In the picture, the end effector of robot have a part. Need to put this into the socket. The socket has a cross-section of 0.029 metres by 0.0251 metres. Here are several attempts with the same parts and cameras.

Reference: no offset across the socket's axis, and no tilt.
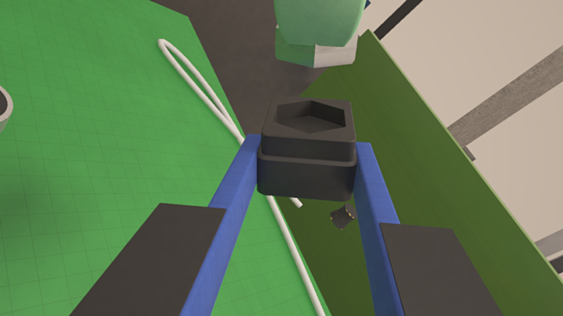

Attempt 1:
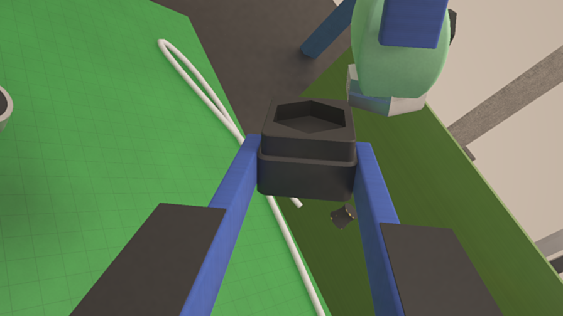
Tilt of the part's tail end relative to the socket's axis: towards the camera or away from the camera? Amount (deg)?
1.0° towards
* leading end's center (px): x=382, y=99

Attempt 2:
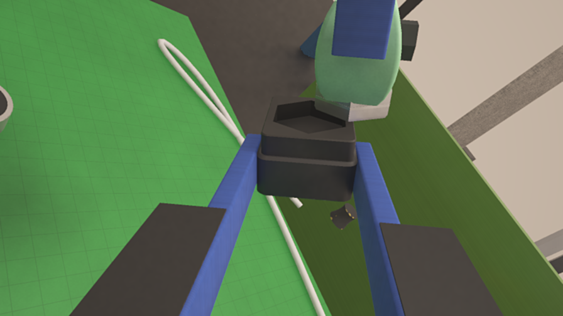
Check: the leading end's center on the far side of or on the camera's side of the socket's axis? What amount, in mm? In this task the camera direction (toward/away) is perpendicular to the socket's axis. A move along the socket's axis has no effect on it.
4 mm to the far side
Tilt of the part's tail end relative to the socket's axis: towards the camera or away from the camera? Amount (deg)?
0.4° towards
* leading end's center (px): x=351, y=105

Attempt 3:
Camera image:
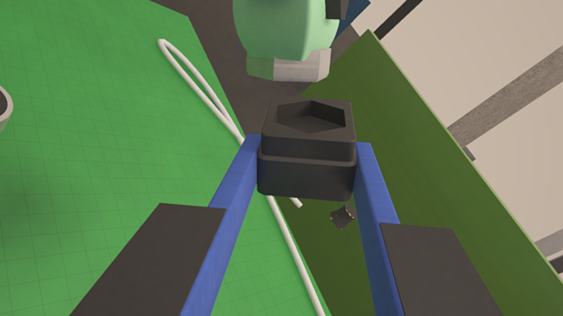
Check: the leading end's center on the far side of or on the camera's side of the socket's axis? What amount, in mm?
1 mm to the far side
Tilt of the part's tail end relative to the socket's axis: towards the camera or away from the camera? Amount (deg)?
11.0° away
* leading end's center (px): x=288, y=75

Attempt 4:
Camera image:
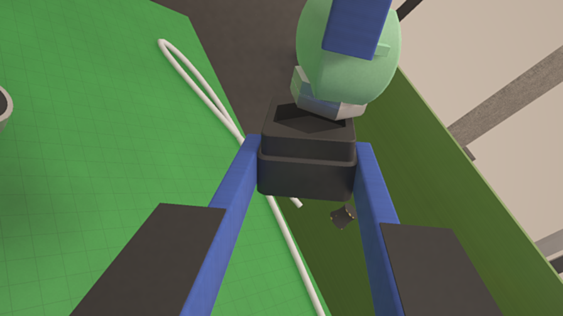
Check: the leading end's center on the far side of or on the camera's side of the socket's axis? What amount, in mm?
5 mm to the far side
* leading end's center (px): x=325, y=103

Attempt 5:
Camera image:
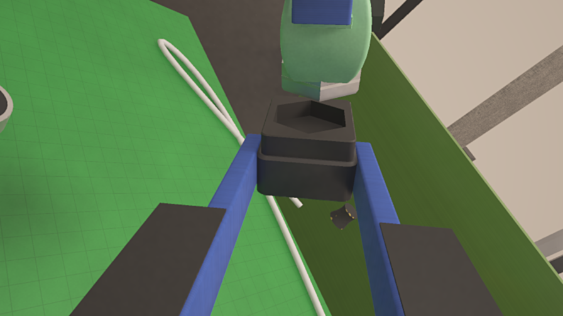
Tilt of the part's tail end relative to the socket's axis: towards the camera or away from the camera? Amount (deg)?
6.0° towards
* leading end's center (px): x=319, y=82

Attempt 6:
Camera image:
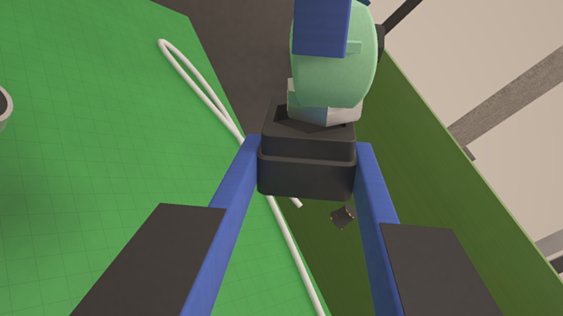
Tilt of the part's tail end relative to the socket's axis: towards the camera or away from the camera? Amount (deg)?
3.4° away
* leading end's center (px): x=321, y=111
